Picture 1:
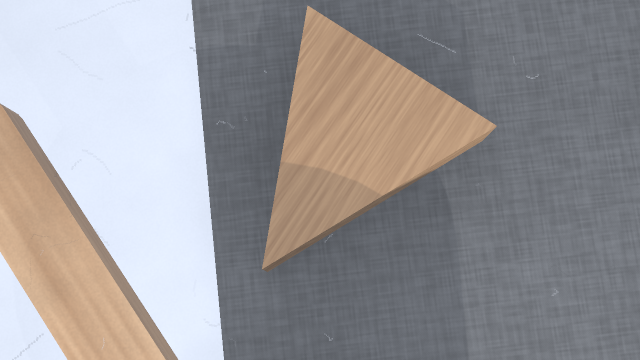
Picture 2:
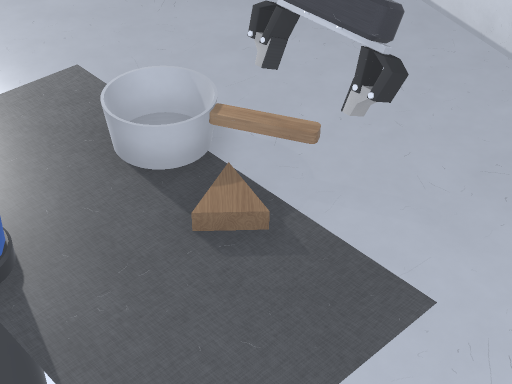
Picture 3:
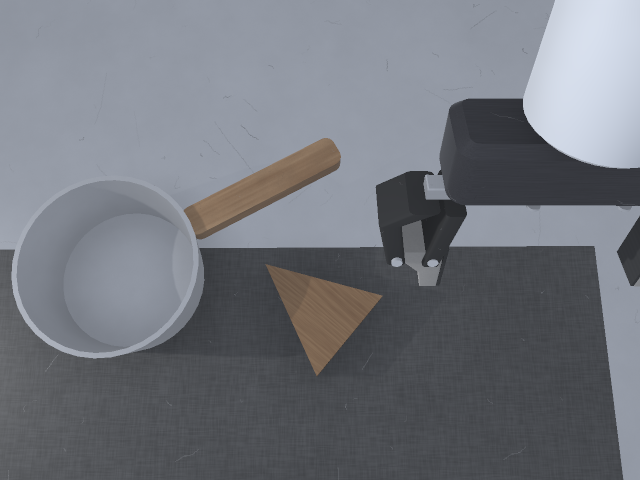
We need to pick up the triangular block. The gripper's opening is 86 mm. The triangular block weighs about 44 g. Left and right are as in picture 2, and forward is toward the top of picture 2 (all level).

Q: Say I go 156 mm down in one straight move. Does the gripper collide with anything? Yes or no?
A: No
